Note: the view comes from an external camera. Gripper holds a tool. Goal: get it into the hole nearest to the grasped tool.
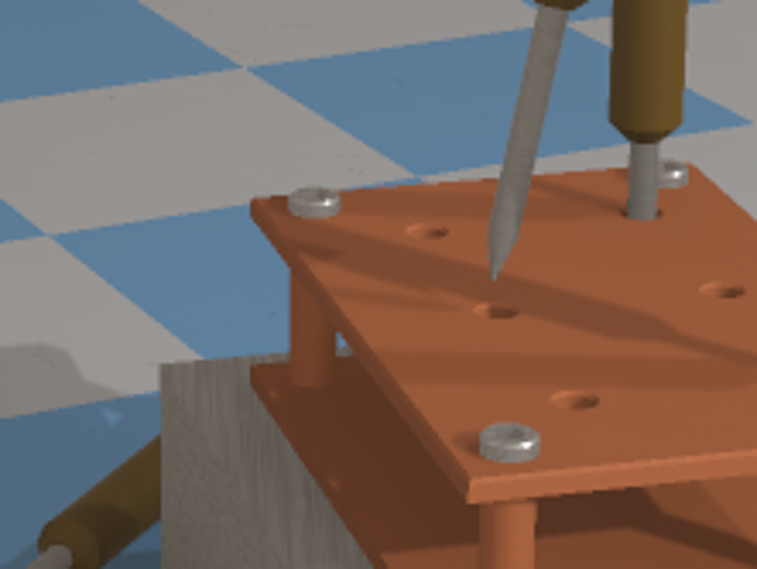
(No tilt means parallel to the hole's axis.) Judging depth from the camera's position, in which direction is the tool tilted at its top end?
Away from the camera's position

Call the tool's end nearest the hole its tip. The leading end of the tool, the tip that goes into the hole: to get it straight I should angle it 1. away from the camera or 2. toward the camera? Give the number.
1

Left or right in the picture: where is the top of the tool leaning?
Right

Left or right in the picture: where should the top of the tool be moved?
Left

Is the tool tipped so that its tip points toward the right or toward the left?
Its tip points toward the left.
